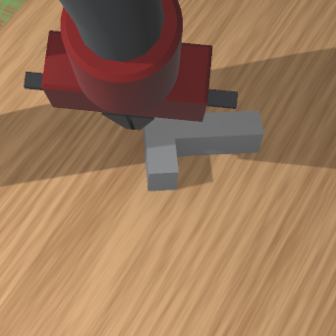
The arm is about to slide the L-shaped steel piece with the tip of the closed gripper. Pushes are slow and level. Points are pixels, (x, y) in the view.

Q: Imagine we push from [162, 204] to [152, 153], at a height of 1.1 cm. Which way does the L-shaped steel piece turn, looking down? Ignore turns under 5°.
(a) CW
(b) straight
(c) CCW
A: a
